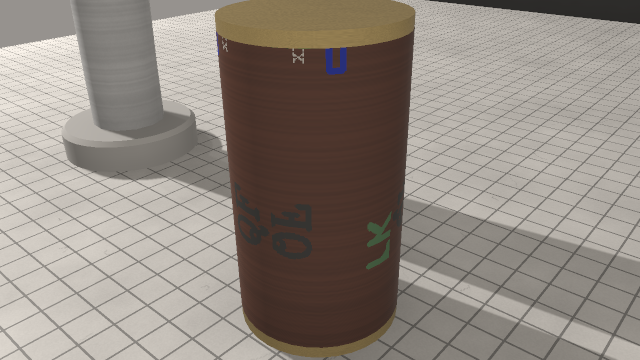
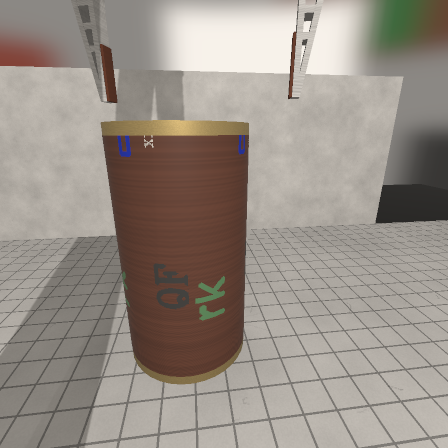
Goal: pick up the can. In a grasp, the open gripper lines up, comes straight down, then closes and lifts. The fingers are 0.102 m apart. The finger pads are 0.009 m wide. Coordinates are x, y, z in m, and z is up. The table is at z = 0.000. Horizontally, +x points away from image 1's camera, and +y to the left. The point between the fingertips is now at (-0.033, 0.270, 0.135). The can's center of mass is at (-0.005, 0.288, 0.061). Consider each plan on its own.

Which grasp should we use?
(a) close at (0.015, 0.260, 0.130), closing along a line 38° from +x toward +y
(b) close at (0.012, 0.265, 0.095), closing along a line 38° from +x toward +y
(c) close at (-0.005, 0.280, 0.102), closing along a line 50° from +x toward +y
(c)
